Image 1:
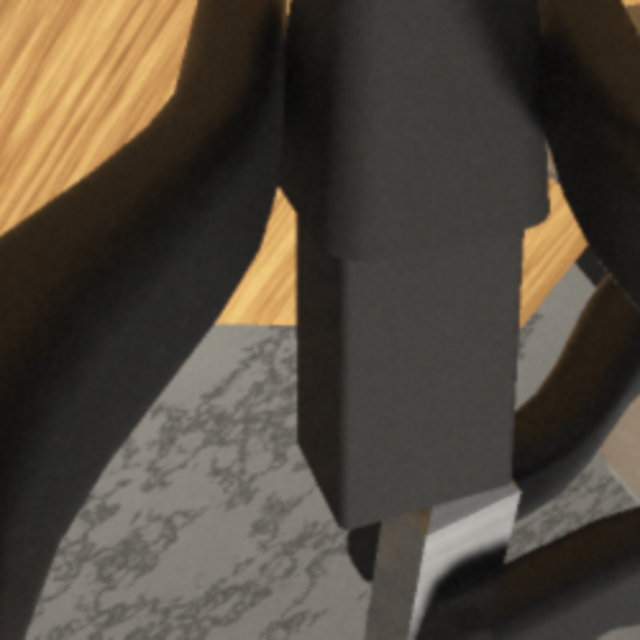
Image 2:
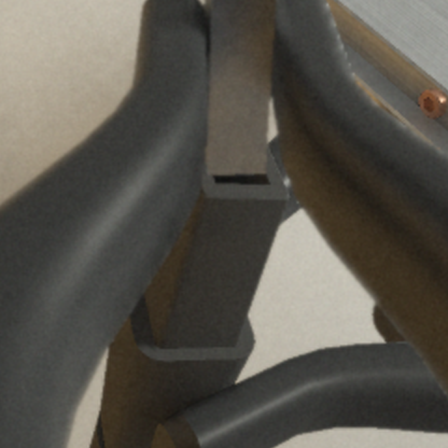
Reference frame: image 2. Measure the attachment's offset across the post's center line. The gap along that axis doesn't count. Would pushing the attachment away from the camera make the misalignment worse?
Yes
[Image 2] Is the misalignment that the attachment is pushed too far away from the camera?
Yes
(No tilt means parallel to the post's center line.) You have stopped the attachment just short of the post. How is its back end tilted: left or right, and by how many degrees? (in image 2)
Left, 12°
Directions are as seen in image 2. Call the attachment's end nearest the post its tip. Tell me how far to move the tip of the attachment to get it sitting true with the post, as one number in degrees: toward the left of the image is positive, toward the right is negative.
12°
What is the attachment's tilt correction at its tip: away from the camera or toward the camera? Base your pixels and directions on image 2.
The tip needs 4° toward the camera.
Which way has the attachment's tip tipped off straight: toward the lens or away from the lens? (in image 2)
Away from the lens, by 4°.
